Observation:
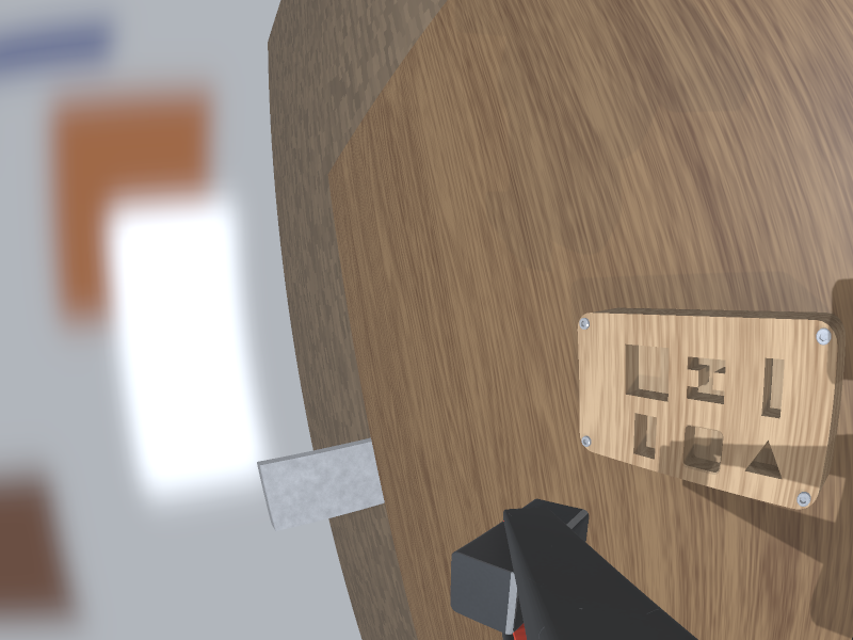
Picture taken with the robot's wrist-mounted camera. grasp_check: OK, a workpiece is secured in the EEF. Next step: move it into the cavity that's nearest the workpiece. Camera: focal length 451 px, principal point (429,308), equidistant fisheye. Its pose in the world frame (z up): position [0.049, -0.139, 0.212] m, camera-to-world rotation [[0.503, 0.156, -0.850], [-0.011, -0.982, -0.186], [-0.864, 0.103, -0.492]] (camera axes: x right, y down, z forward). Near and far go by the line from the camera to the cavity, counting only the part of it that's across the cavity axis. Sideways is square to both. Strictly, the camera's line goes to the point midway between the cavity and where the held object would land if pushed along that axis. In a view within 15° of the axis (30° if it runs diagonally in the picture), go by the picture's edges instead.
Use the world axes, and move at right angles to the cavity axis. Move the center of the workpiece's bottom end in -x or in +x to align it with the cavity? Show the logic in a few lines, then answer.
Move down in the image ≈ 3.1 mm, along [0.78, -0.62, 0.00]
Move away from the camera ≈ 6.0 mm, along [-0.62, -0.78, 0.00]
x: 3.1 × 0.78 + 6.0 × -0.62 = -1.3 mm
Answer: -x
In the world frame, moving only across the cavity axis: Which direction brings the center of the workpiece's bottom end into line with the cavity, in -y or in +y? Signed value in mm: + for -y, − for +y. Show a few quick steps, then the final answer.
Move down in the image ≈ 3.1 mm, along [0.78, -0.62, 0.00]
Move away from the camera ≈ 6.0 mm, along [-0.62, -0.78, 0.00]
y: 3.1 × -0.62 + 6.0 × -0.78 = -6.6 mm
Answer: +6.6
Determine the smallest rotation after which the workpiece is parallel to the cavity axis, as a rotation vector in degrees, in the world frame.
[9, -18, 0]
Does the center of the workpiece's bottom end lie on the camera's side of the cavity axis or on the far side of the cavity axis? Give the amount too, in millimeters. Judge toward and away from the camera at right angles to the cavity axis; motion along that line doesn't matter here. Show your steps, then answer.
Tip at (558,531), cavity at (701,449)
Gap along the axis ≈ 91.4 mm
Pushed straight in, it lands at (707,436)
Its miss has a component of 11.8 px towards the camera
Scale that way ≈ 1.98 px/mm
Offset = 11.8 / 1.98 = 6.0 mm
Answer: Camera's side, 6.0 mm
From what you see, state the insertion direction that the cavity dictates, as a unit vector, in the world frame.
[0.00, 0.00, -1.00]
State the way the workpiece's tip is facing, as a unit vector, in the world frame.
[-0.30, -0.15, -0.94]
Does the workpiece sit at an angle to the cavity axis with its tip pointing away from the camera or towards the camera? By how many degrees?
Away, 18°
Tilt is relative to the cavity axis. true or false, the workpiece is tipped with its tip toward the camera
false
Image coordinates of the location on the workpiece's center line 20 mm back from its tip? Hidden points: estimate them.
(522,562)
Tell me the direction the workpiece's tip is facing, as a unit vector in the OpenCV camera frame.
[0.66, 0.00, 0.75]
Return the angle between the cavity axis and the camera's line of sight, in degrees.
33°
